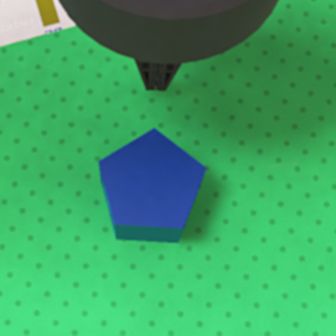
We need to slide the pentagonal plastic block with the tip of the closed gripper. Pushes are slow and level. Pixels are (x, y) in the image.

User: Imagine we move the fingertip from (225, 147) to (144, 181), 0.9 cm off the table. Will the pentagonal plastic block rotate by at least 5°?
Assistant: Yes

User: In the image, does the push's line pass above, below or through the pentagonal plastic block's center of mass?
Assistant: Above it

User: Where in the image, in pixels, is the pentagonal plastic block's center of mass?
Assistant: (150, 191)

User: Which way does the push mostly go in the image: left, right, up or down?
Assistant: left
